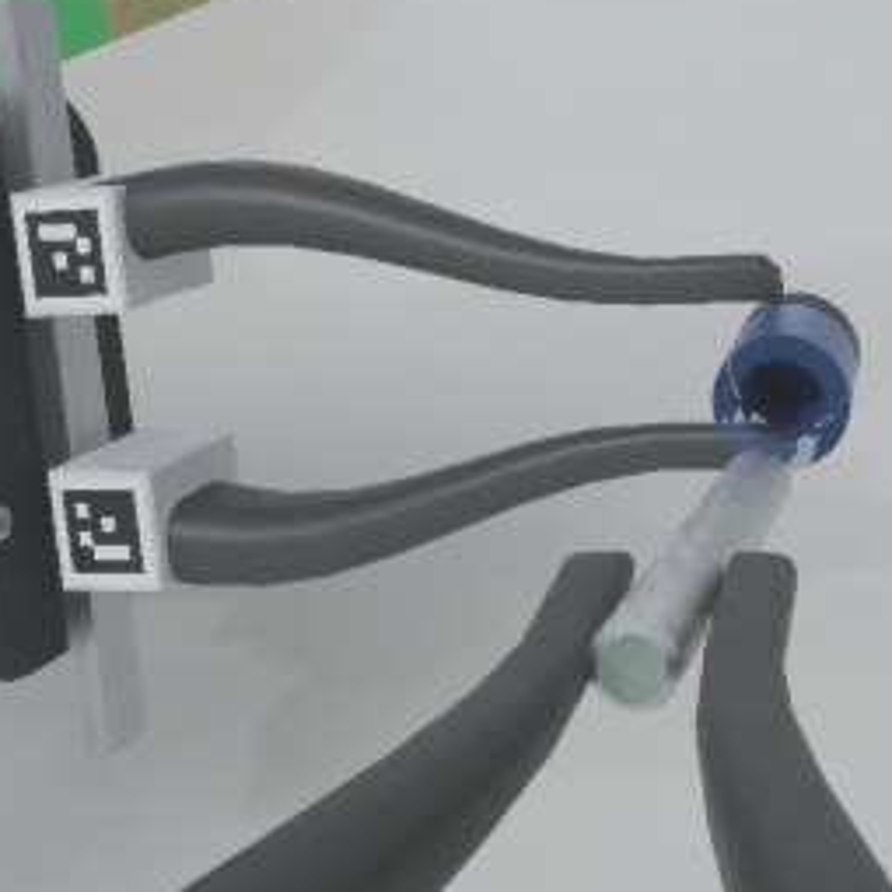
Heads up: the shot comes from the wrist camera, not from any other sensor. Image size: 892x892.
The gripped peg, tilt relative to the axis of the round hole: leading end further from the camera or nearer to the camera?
Further

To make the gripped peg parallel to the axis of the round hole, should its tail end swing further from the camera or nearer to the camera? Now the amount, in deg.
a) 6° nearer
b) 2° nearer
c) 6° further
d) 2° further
d

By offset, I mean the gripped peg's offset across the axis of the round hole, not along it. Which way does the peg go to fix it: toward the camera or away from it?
Toward the camera, 5.4 mm.

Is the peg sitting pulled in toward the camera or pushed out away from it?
Pushed out away from the camera, 5.4 mm.

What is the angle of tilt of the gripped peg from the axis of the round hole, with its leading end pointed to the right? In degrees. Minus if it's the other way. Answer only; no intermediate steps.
5
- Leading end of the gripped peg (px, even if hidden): (758, 480)
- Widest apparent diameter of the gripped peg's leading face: 51 px
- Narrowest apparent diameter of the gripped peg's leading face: 48 px
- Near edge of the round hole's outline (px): (793, 365)
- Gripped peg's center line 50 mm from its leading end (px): (642, 653)
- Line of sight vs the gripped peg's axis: 18°
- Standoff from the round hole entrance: 11.0 mm
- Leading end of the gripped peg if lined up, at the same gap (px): (770, 432)
